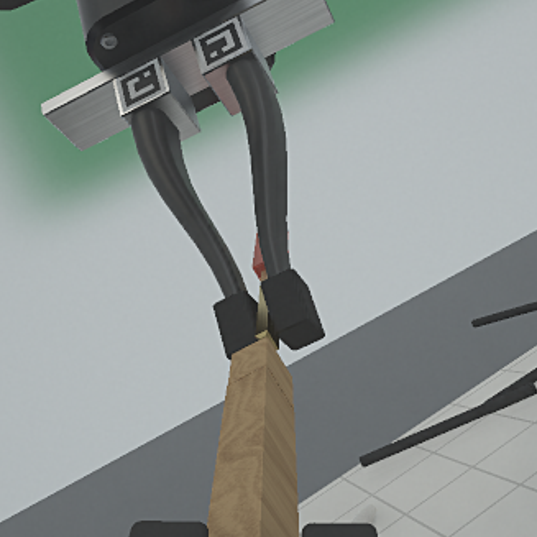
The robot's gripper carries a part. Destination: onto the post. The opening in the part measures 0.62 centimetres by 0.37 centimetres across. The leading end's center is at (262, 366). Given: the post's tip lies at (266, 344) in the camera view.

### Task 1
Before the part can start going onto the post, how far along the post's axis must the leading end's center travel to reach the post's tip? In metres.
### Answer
0.0226 m
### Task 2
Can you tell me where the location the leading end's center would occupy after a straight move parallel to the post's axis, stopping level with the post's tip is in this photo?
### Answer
(265, 325)
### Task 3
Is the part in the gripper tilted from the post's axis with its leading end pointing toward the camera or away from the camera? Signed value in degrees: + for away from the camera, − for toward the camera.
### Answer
0
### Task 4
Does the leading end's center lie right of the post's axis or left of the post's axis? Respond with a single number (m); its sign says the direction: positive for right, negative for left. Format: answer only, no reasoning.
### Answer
-0.0007
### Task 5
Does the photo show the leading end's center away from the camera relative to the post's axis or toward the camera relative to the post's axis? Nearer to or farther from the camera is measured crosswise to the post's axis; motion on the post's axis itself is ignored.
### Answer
Toward
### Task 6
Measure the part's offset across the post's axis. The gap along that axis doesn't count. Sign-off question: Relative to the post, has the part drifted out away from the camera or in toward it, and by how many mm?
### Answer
In toward the camera, 4.7 mm
